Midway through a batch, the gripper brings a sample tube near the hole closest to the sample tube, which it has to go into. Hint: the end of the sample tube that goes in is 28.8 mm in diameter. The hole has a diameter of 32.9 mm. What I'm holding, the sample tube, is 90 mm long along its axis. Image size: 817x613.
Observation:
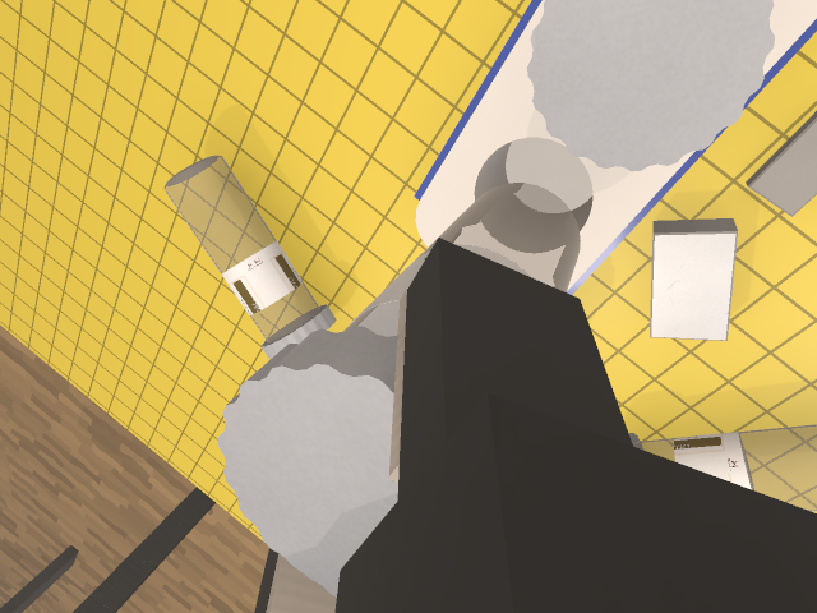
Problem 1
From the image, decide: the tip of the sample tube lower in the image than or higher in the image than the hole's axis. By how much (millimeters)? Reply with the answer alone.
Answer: 3.5 mm lower
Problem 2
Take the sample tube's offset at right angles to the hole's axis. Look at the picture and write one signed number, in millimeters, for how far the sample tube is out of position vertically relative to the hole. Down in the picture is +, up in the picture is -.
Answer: +3.5 mm
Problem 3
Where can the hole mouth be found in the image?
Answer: (531, 197)
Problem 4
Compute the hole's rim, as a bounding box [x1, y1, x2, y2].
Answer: [474, 137, 592, 253]
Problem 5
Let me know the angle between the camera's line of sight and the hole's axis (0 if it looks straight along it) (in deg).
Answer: 18.3
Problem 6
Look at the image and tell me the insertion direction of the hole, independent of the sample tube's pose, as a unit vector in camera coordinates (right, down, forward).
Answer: [0.38, -0.43, 0.82]
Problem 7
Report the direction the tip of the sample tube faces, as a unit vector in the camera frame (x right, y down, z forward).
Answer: [0.38, -0.43, 0.82]
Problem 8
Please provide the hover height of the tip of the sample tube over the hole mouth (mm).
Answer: 25.2
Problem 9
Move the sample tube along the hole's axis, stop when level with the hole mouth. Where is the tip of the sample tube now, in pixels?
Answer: (537, 210)
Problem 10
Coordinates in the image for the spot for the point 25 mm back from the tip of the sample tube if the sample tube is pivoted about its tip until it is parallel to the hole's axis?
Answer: (494, 280)
